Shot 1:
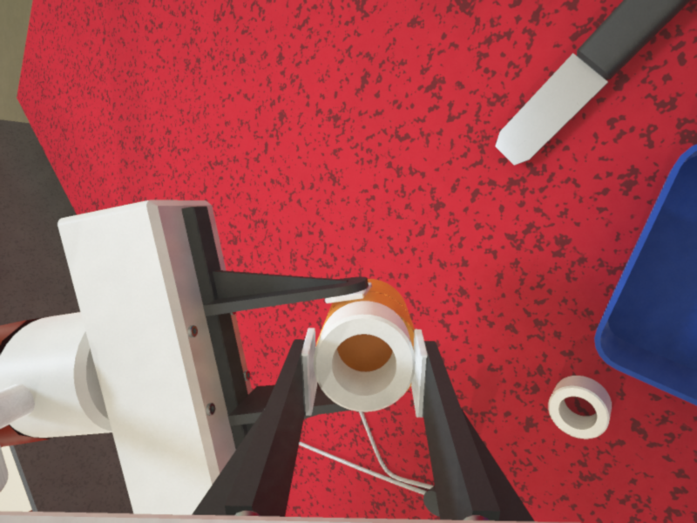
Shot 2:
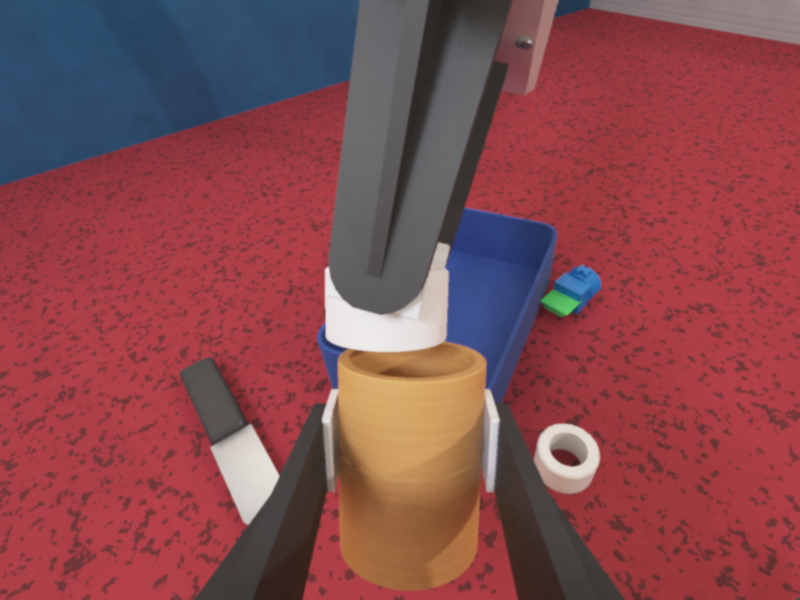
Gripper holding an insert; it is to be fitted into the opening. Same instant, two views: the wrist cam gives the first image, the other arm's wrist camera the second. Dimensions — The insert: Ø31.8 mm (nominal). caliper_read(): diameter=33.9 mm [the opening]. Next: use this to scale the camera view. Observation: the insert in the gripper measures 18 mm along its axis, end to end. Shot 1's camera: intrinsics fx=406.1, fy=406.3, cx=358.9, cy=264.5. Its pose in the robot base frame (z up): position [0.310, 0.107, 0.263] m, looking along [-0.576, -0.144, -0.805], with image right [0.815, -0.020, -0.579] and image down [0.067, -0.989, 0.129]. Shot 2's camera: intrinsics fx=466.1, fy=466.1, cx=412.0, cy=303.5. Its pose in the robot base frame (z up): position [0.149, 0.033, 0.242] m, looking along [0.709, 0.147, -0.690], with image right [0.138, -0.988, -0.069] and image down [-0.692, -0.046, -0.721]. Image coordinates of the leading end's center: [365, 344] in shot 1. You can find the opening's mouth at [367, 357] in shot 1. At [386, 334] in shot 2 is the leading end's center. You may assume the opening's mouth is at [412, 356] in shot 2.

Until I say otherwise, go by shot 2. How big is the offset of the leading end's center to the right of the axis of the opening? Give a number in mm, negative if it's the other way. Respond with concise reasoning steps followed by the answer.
Leading end at [386, 334], opening at [412, 356]
Gap along the axis ≈ 6.0 mm
Pushed straight in, it lands at [386, 356]
Its miss has a component of 25.9 px to the left
Scale that way ≈ 3.71 px/mm
Offset = 25.9 / 3.71 = 7.0 mm
Final answer: -7.0
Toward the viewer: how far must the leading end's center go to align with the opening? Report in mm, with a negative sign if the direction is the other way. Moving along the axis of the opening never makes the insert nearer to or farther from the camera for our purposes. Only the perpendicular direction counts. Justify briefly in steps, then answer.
Shot 2: leading end at [386, 334], opening at [412, 356]
Shot 1: leading end at [365, 344], opening at [367, 357]
Let g be the gap along the axis, d the offset away from shot 2's camera, and s the offset to the right in shot 2
s ≈ -7.0 mm
In shot 2 it looks 5.8 mm out along the axis: 0.96 g + 0.29 d + 0.01 s = 5.8
In shot 1 it looks -1.1 mm across the axis (right is positive): 0.98 d + 0.21 s = -1.1
Solving: g = 6.0 mm, d = 0.4 mm
Final answer: 0.4
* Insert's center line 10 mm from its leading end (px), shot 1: [364, 355]
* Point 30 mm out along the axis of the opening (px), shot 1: [367, 394]
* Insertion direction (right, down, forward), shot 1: [0.03, -0.14, 0.99]
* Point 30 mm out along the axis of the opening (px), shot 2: [414, 244]
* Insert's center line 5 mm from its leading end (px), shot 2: [386, 316]
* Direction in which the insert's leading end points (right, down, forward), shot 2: [-0.02, 0.98, 0.18]
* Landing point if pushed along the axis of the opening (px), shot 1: [365, 339]
